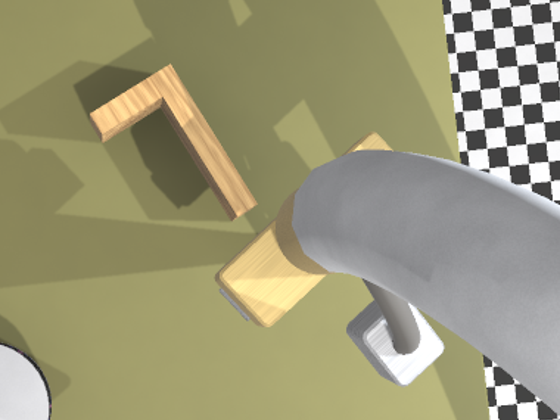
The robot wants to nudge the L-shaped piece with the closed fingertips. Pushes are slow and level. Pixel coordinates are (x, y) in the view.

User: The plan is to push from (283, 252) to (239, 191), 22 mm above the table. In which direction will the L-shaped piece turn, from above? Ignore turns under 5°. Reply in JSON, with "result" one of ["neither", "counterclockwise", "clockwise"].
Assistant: {"result": "neither"}
